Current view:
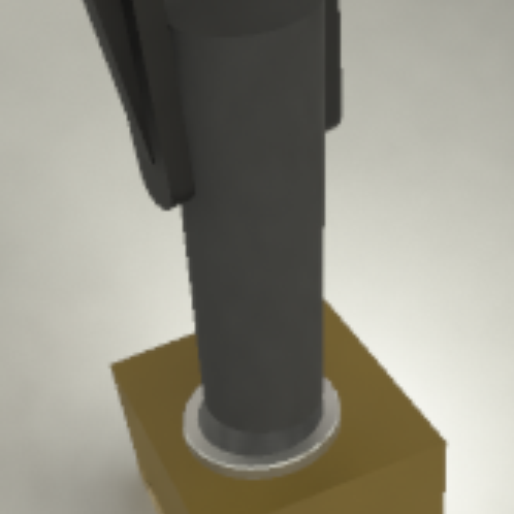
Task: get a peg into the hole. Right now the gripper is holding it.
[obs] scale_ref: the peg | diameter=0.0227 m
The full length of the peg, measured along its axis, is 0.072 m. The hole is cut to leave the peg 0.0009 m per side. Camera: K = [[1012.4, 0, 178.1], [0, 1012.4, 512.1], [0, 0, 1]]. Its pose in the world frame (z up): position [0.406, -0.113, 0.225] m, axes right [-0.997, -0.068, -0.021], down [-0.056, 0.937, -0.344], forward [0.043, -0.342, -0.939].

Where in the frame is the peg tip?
(263, 390)
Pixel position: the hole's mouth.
(260, 410)
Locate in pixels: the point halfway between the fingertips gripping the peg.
(245, 165)
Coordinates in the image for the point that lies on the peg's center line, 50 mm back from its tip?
(249, 148)
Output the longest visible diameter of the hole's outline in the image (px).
127 px
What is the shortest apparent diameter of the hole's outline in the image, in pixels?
86 px
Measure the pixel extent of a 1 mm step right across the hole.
5.2
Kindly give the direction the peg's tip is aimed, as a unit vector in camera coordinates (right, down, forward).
[0.11, 0.64, 0.76]
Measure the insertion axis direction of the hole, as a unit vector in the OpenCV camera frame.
[0.17, 0.66, 0.74]
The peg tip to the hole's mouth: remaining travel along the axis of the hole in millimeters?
4.8 mm
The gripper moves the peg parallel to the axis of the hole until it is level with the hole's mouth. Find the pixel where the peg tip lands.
(265, 408)
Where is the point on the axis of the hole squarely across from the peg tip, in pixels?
(257, 392)
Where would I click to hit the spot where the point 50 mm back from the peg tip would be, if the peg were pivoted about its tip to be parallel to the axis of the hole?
(227, 145)
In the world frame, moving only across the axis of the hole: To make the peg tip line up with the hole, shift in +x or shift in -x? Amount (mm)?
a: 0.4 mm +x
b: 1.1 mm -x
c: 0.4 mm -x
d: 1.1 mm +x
d
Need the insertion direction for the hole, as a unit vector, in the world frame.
[-0.18, 0.35, -0.92]
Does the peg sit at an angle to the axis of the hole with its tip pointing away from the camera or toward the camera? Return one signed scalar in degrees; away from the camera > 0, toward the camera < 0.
2
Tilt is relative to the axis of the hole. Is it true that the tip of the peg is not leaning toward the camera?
Yes
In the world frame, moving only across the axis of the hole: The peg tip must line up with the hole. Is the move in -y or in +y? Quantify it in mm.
+y, 0.5 mm
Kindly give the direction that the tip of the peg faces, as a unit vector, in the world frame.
[-0.11, 0.33, -0.94]
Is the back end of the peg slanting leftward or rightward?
It slants rightward.
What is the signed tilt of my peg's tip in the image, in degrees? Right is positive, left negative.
-4°
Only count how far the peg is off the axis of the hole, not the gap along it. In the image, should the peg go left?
Yes
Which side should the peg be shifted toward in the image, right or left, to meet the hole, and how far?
Left, 1.1 mm
